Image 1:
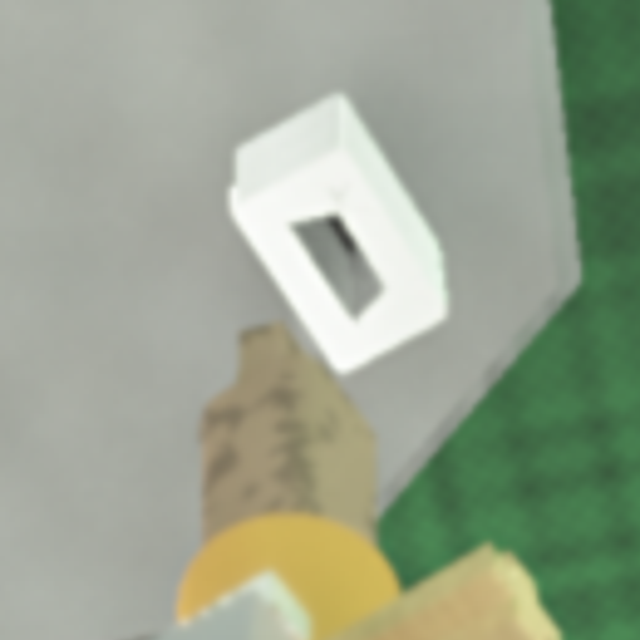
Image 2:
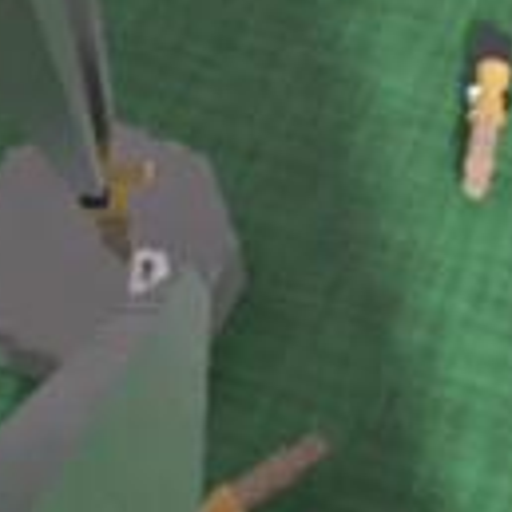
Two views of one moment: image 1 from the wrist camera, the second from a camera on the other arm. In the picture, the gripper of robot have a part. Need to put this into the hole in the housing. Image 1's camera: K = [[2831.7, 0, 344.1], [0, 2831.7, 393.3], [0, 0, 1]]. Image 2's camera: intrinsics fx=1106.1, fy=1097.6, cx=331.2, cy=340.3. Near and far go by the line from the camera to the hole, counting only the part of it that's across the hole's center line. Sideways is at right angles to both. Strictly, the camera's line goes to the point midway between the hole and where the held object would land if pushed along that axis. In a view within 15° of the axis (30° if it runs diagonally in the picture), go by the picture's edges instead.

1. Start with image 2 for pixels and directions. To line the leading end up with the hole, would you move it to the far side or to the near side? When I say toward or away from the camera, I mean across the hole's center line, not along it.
near side
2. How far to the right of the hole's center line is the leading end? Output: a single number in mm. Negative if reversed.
-3.1
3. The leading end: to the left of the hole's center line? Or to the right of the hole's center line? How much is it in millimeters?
left, 3.1 mm
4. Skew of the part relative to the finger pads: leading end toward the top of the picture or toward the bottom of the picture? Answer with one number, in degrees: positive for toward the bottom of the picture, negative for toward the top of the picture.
-0.8
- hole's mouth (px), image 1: (341, 263)
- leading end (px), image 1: (288, 348)
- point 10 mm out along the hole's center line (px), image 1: (345, 344)
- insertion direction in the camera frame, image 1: [-0.02, -0.45, 0.89]
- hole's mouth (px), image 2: (146, 271)
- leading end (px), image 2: (127, 257)
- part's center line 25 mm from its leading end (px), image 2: (105, 199)
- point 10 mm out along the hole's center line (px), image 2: (139, 250)
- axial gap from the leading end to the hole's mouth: 6.6 mm
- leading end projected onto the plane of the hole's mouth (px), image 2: (132, 271)
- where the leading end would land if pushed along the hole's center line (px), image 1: (288, 294)
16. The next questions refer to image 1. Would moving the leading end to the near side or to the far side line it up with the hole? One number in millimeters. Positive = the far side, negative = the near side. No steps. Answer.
-1.8
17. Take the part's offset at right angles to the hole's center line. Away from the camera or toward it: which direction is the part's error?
Away from the camera.
